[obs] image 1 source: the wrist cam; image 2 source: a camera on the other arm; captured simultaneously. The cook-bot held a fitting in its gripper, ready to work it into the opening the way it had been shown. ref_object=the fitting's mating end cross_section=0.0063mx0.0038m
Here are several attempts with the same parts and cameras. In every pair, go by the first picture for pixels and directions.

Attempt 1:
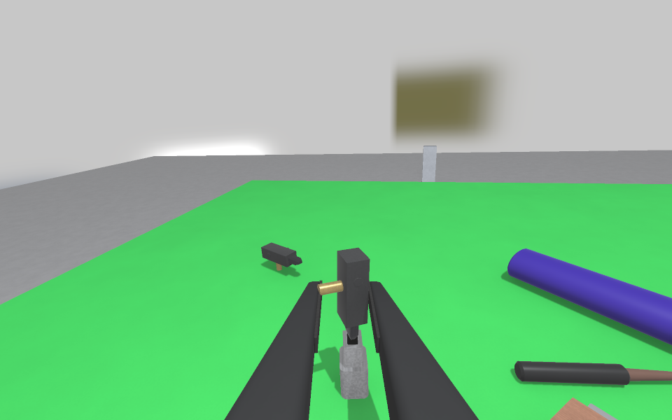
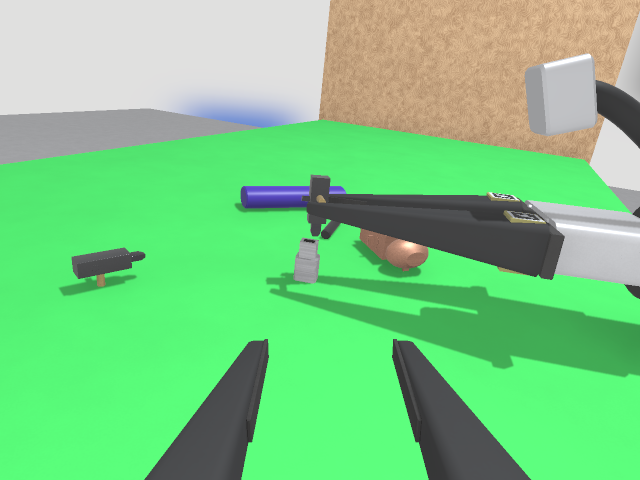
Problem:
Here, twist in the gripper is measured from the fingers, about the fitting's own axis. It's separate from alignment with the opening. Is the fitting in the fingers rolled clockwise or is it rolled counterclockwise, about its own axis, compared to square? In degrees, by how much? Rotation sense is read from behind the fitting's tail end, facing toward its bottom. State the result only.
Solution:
Counterclockwise, 19°
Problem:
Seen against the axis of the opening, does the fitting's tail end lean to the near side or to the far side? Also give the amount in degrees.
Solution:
Far side, 1°
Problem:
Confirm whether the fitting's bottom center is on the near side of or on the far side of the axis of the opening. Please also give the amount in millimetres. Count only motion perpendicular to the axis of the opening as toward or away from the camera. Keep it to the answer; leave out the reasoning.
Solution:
Near side, 3 mm
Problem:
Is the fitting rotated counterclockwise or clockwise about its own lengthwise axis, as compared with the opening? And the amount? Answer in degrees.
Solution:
Counterclockwise, 19°
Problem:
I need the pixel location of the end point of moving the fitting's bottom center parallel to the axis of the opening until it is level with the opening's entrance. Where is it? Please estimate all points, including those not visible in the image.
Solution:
(351, 344)
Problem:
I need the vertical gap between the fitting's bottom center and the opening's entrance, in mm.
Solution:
4 mm

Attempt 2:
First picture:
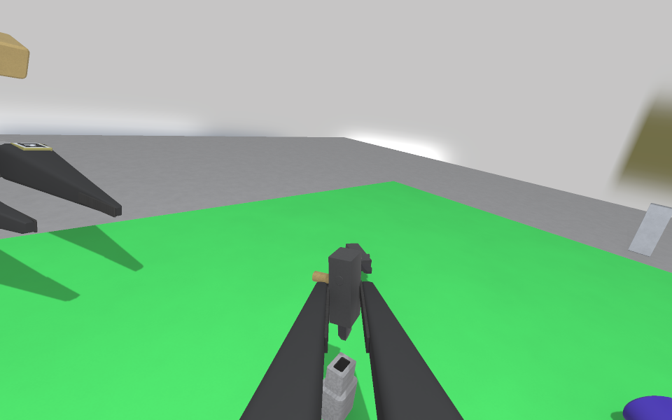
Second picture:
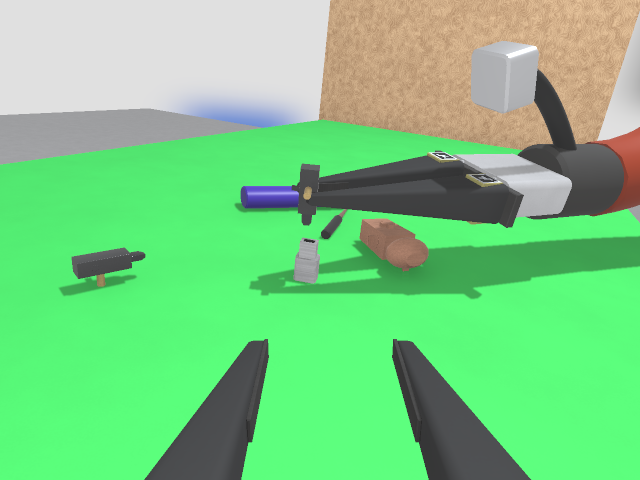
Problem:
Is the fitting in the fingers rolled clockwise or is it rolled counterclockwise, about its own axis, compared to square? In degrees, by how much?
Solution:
Clockwise, 25°
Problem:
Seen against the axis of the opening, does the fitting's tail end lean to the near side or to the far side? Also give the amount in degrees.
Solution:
Far side, 3°
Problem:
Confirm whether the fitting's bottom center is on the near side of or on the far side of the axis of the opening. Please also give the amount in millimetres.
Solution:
Far side, 3 mm
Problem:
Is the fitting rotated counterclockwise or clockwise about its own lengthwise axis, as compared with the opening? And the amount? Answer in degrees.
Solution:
Counterclockwise, 8°
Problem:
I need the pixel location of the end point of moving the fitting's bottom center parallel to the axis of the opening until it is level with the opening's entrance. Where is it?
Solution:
(341, 358)
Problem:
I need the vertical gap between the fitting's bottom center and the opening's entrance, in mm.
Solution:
11 mm

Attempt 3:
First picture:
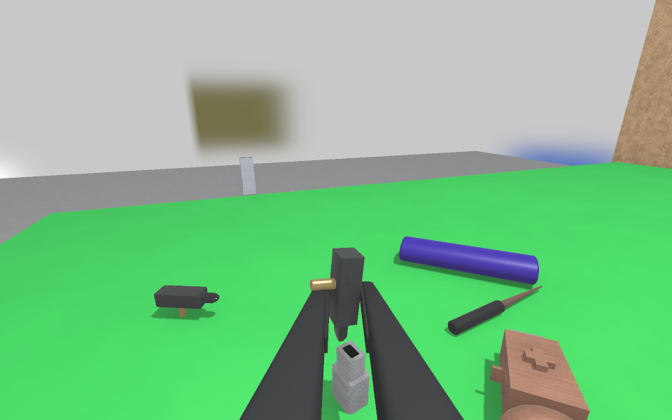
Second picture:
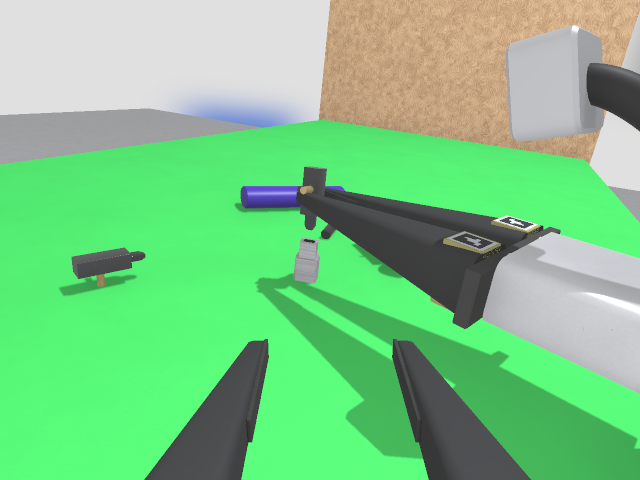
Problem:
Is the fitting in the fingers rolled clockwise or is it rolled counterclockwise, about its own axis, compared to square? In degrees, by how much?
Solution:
Counterclockwise, 19°
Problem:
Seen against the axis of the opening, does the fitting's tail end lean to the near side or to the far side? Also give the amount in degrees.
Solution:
Far side, 5°
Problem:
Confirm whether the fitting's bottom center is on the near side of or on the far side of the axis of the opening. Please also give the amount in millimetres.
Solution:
Near side, 4 mm
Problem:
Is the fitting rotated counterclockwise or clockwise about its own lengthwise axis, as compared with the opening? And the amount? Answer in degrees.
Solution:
Clockwise, 15°
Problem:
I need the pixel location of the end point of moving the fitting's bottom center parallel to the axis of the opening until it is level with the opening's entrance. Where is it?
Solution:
(339, 357)
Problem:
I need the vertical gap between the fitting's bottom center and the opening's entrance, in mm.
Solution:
10 mm

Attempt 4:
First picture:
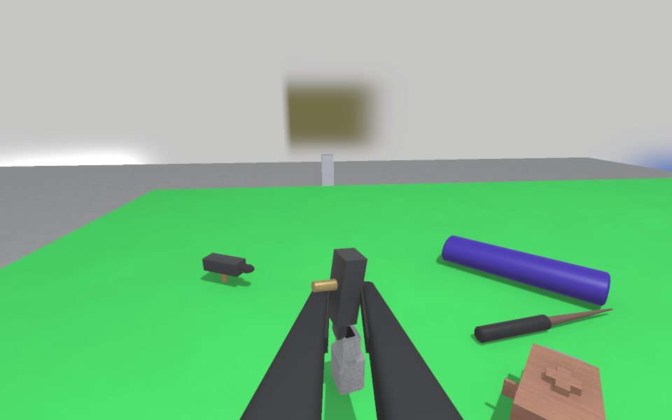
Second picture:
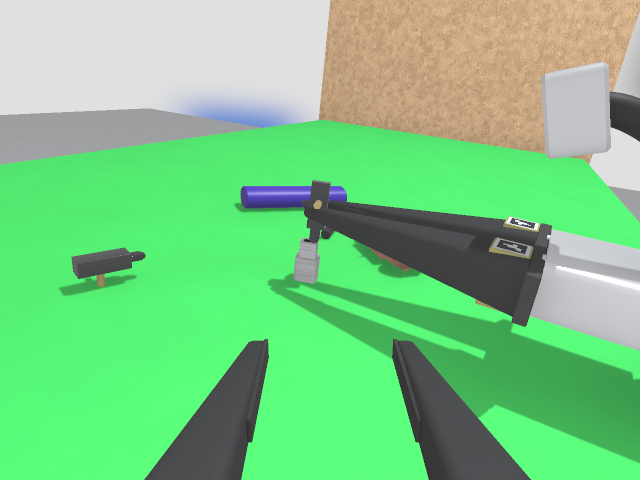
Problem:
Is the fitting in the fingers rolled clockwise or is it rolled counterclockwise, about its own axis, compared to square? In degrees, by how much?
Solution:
Counterclockwise, 25°
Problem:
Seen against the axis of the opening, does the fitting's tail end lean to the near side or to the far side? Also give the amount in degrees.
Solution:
Far side, 2°
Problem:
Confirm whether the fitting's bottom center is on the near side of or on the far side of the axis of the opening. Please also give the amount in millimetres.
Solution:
Near side, 6 mm
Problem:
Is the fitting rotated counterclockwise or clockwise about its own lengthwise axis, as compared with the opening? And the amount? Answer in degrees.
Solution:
Counterclockwise, 6°
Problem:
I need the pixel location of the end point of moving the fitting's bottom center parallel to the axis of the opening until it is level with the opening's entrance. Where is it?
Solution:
(337, 340)
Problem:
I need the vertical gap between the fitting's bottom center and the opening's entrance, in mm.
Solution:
2 mm

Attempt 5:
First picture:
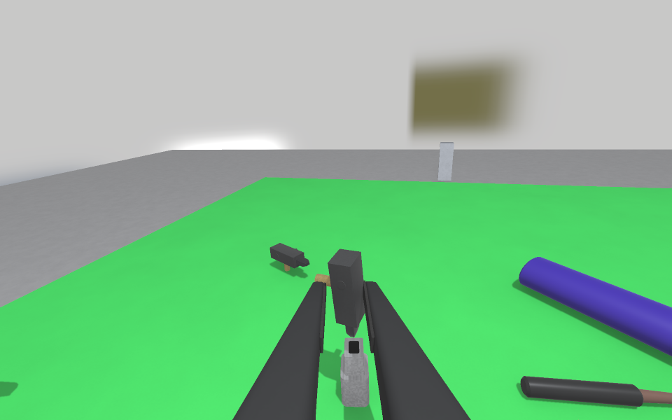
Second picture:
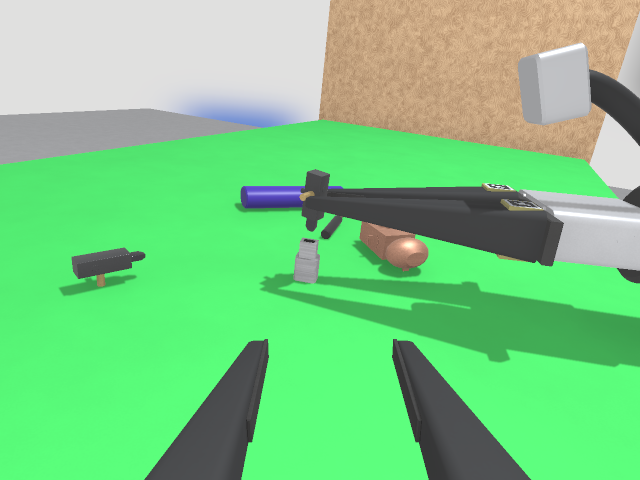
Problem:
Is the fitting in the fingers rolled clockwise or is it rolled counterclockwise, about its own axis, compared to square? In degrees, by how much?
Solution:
Clockwise, 25°
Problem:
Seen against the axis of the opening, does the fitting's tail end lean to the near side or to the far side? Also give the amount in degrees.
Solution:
Near side, 3°
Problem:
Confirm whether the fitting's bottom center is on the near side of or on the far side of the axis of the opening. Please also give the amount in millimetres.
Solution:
0 mm
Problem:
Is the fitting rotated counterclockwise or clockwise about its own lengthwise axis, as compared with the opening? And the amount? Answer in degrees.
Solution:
Clockwise, 23°
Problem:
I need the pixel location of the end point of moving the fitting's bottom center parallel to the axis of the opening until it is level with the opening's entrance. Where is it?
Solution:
(353, 347)
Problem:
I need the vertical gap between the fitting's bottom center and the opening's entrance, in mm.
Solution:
7 mm

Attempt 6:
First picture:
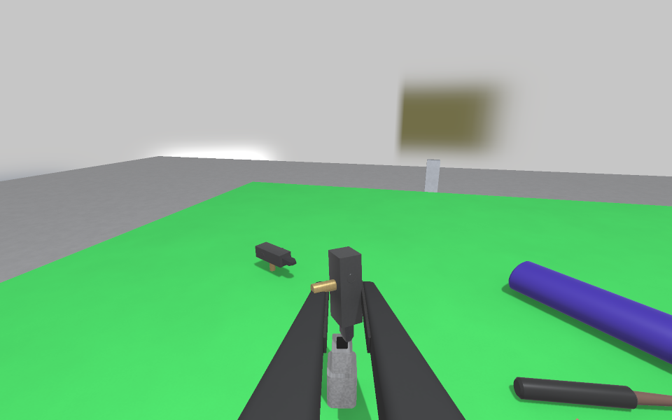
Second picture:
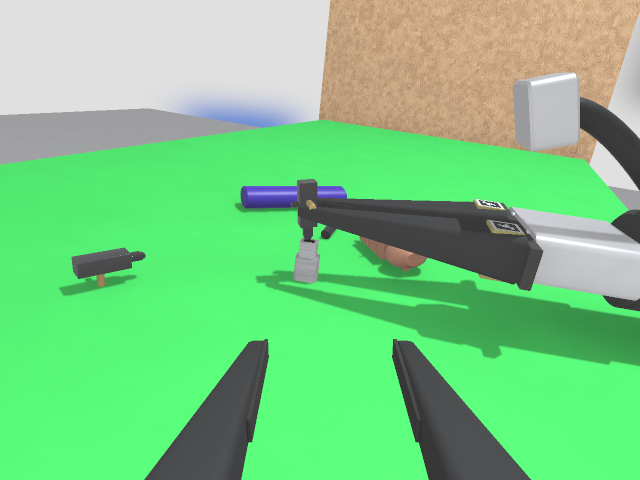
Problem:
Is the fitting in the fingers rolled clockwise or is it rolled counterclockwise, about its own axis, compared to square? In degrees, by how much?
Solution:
Counterclockwise, 25°
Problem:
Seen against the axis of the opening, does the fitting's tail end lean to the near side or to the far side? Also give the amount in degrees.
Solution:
Far side, 6°
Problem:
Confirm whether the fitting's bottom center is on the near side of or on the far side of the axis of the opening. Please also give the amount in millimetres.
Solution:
Far side, 2 mm
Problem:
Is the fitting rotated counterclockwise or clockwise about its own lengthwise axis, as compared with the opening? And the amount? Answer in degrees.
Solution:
Counterclockwise, 26°
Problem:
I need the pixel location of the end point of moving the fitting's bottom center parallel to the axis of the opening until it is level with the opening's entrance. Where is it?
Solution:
(346, 340)
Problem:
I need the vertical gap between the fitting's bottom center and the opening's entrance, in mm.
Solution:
0 mm
